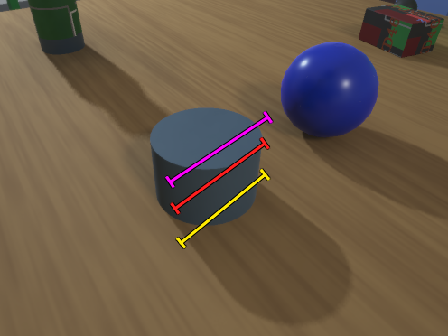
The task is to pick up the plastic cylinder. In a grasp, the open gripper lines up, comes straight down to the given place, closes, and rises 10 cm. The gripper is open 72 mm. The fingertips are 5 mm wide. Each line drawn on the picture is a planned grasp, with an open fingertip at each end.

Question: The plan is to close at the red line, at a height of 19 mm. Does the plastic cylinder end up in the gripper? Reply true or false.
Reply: true
